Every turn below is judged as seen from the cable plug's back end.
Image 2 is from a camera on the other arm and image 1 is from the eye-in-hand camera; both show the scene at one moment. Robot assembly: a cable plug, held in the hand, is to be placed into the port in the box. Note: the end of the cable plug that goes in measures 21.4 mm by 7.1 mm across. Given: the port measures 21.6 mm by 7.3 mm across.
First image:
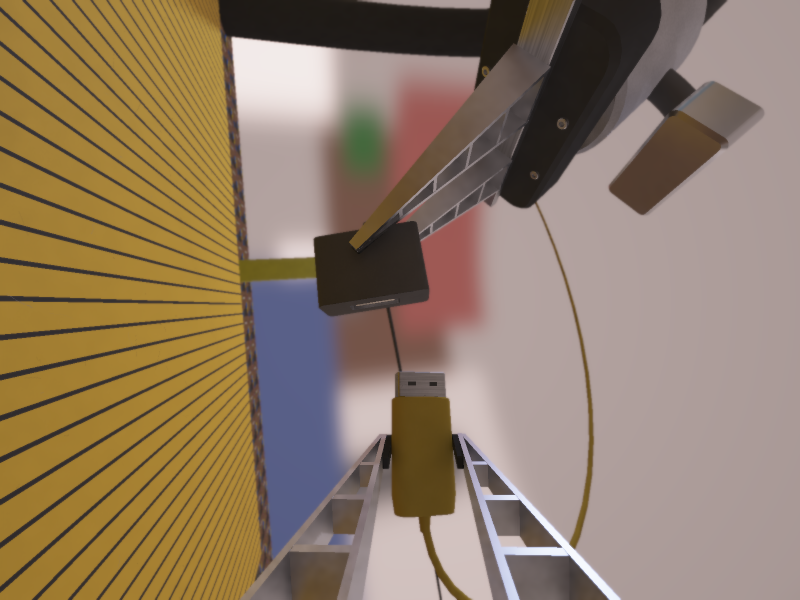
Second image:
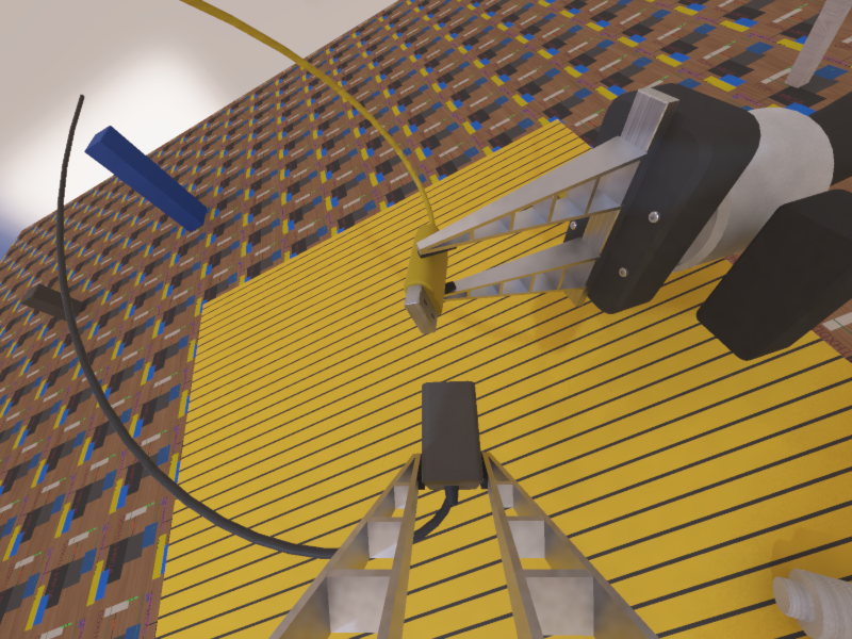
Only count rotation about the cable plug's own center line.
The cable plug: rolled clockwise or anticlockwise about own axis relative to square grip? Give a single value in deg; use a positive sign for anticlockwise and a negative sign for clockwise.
-17

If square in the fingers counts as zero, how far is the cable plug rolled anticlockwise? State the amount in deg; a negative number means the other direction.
-17

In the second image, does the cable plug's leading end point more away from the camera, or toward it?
toward
